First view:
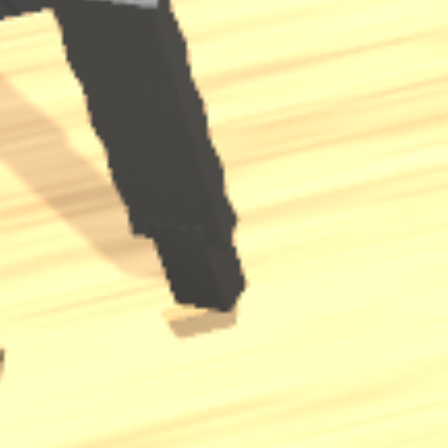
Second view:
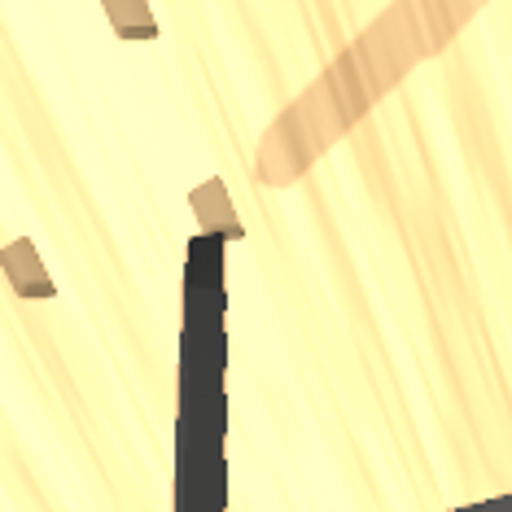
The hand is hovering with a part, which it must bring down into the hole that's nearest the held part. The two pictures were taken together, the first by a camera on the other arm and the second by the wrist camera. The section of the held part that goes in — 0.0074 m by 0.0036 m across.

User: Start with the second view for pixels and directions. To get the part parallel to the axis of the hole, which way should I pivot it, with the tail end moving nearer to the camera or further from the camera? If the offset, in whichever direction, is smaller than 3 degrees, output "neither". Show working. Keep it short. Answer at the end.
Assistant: If it were straight, the part would be seen about 33° from end-on
It's seen about 32° from end-on
Its tail end leans 33 - 32 = 1° nearer to the camera, so its tip points further from the camera
Answer: neither

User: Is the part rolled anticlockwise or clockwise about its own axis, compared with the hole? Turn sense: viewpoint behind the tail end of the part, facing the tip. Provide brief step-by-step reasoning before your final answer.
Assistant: Across its tip, its midline runs from (185,259) to (221,263)
Matched to the hole, that would run from (186,266) to (220,255)
So it's rolled about 27° clockwise
Answer: Clockwise

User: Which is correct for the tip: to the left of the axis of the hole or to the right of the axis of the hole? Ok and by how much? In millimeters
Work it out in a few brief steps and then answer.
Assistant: Tip at (203,261), hole at (215,212)
Gap along the axis ≈ 6.4 mm
Pushed straight in, it lands at (203,226)
Its miss has a component of 11.0 px to the left
Scale that way ≈ 9.99 px/mm
Offset = 11.0 / 9.99 = 1.1 mm
Answer: Left, 1.1 mm

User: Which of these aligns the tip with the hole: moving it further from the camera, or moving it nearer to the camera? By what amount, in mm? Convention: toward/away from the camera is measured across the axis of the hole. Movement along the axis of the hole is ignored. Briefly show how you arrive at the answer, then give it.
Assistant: The second view: tip at (203,261), hole at (215,212)
The first view: tip at (207,293), hole at (202,315)
Let g be the gap along the axis, d the offset away from the second view's camera, and s the offset to the right in the second view
s ≈ -1.1 mm
In the second view it looks 4.7 mm out along the axis: 0.53 g + 0.85 d = 4.7
In the first view it looks 1.9 mm out along the axis: 0.52 g - 0.33 d + 0.79 s = 1.9
Solving: g = 6.3 mm, d = 1.6 mm
Answer: Nearer, 1.6 mm
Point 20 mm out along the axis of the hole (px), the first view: (171,208)
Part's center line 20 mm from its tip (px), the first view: (170,182)
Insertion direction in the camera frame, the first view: [0.01, 0.45, 0.89]
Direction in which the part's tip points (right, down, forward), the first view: [0.03, 0.45, 0.89]
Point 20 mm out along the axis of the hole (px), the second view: (214,328)
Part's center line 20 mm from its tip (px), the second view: (201,379)
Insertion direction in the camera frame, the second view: [-0.04, -0.58, 0.81]
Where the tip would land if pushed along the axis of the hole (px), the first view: (216,326)
